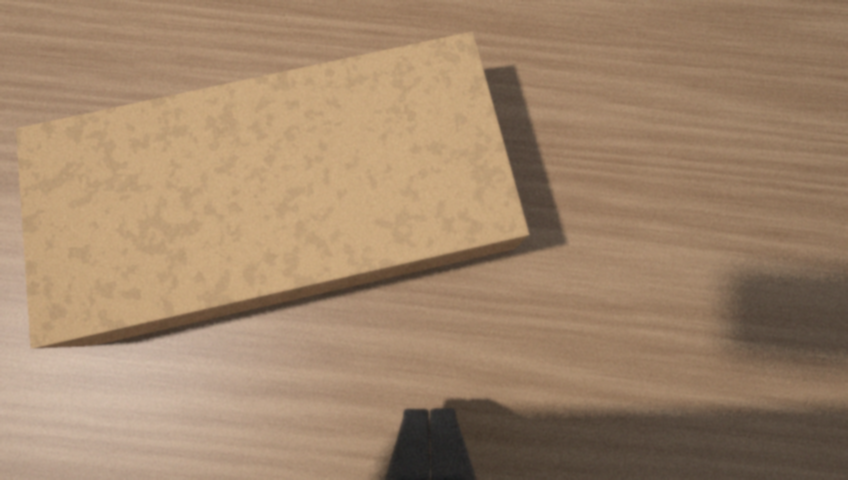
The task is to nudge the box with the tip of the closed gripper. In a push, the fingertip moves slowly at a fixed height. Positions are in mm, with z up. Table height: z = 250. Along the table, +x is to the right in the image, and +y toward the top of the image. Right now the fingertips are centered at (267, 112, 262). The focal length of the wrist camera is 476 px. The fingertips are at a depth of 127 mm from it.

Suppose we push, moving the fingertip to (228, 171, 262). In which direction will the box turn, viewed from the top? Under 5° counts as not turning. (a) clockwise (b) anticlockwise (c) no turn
c

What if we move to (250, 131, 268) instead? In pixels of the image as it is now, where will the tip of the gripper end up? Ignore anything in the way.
(364, 361)

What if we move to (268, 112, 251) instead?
(432, 428)

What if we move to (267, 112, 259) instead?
(429, 434)
